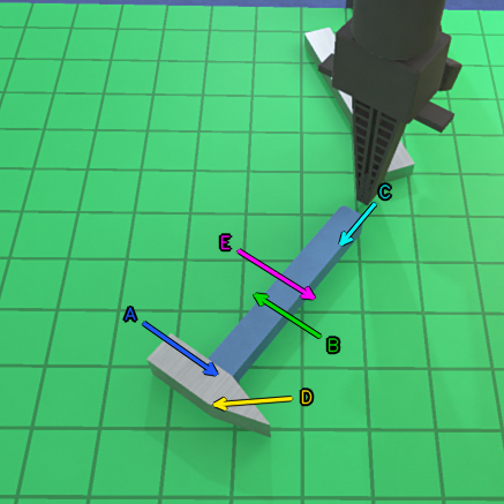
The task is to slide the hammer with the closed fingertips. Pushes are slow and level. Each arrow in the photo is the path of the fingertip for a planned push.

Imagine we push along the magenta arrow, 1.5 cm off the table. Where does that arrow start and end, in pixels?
From (239, 251) to (312, 297)

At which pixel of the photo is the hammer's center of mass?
(213, 373)

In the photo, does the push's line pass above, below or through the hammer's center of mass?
Above it

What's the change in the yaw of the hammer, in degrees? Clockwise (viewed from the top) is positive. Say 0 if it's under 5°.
21
